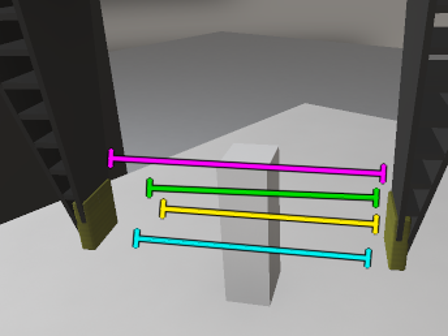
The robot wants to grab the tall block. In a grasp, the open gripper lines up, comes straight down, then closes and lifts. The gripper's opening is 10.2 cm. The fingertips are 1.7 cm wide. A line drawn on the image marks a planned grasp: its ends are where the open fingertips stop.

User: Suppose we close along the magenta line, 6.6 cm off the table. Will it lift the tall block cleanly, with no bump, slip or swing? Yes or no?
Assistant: No
